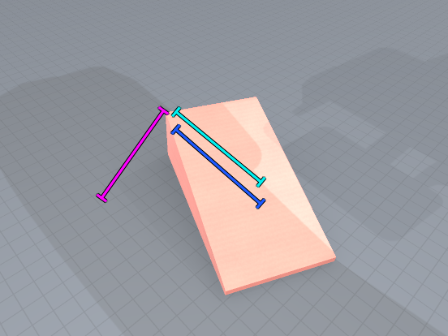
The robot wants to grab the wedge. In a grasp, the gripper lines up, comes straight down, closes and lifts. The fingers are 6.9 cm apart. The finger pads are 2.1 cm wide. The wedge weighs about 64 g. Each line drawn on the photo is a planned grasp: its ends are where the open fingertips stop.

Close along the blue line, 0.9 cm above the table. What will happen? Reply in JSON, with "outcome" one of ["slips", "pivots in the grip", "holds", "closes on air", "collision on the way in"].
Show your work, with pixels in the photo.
Open fingertips: (175, 129) and (260, 203)
Way in: a finger hits the wedge at (277, 189).
Answer: {"outcome": "collision on the way in"}
